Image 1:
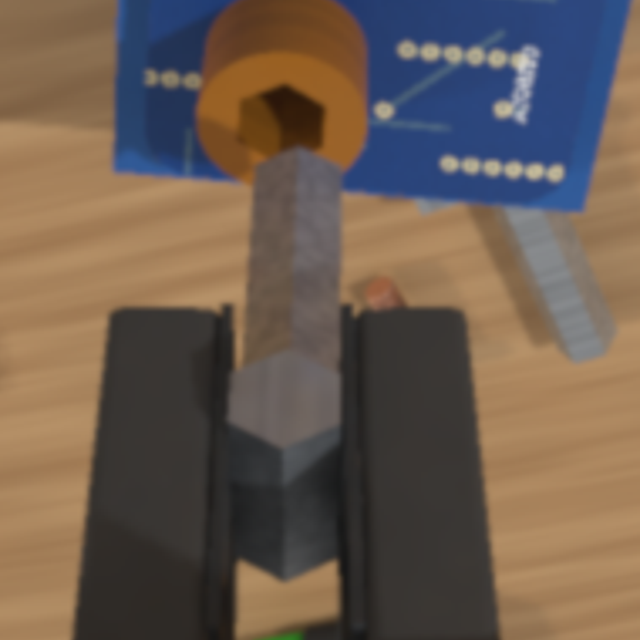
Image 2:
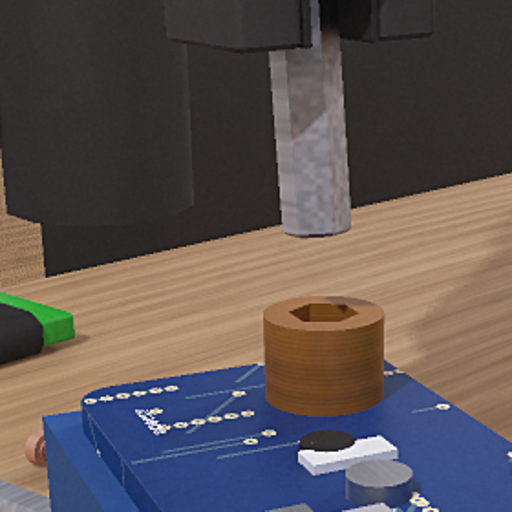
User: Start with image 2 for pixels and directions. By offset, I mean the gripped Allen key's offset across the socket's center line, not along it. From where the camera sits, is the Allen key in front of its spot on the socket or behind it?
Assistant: in front
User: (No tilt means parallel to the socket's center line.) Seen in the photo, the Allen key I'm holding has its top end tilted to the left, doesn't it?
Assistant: Yes
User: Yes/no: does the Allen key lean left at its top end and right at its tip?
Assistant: yes
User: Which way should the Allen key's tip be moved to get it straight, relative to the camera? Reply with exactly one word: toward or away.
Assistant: away
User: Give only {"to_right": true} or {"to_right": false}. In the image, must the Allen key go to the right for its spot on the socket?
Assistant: {"to_right": true}
